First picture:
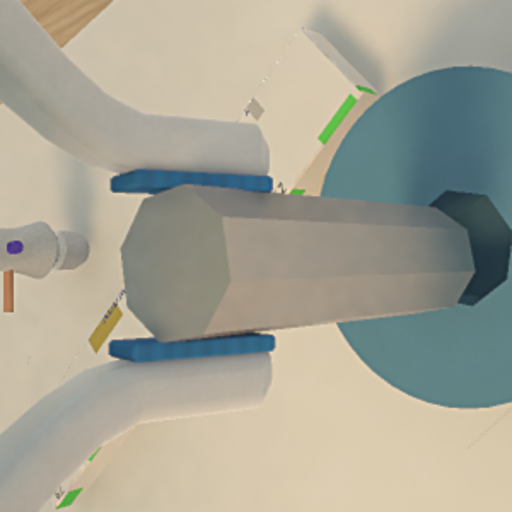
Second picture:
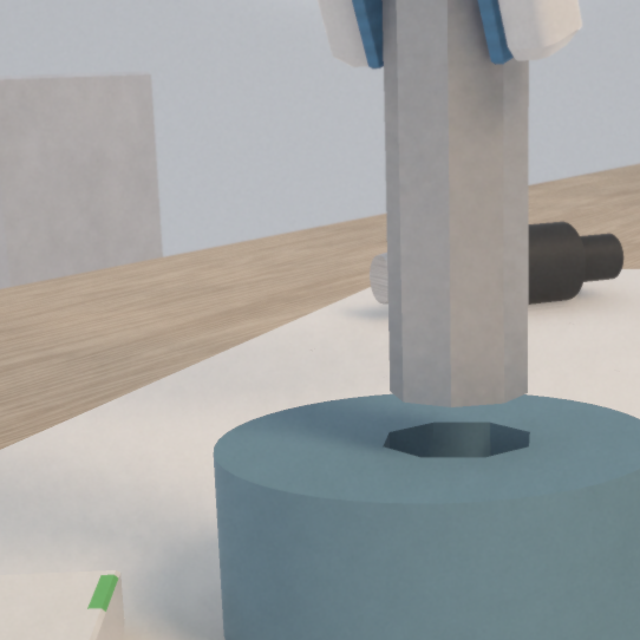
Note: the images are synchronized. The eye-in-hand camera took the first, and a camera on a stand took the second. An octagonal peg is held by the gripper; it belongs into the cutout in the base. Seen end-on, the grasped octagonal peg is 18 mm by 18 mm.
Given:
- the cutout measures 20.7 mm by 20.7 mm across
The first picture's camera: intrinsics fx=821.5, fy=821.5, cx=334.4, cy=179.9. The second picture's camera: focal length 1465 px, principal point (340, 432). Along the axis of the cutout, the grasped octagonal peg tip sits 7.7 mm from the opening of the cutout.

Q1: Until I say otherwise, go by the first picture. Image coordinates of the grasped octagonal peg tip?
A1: (427, 260)
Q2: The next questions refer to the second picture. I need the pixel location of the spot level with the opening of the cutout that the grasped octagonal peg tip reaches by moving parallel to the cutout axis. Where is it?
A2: (459, 445)
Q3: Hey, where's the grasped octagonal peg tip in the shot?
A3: (458, 392)
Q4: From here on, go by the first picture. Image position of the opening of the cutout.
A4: (459, 247)
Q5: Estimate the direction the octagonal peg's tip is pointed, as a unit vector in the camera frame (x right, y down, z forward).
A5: [0.58, 0.07, 0.81]
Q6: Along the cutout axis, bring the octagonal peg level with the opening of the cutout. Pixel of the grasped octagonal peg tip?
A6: (447, 260)
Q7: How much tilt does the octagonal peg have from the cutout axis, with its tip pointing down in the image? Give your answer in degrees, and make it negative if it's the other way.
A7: 0
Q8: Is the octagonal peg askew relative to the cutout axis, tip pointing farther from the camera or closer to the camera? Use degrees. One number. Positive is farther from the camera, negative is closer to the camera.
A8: 0
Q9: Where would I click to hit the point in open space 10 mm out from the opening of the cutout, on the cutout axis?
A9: (432, 246)
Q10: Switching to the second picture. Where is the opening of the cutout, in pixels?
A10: (457, 439)
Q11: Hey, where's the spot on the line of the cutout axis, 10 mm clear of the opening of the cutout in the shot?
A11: (456, 371)
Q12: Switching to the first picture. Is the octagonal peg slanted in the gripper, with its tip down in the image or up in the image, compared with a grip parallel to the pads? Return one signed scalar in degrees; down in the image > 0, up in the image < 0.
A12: 0
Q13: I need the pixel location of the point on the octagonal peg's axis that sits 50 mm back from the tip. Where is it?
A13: (241, 262)
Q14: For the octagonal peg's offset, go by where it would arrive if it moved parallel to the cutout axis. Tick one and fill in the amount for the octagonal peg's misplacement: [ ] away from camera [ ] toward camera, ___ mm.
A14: Away from camera, 2.5 mm
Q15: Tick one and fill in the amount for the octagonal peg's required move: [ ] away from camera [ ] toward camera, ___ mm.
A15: Toward camera, 2.5 mm
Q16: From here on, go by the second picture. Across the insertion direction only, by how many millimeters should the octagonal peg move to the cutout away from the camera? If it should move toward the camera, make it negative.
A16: +3.5 mm
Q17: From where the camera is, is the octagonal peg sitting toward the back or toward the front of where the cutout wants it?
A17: front
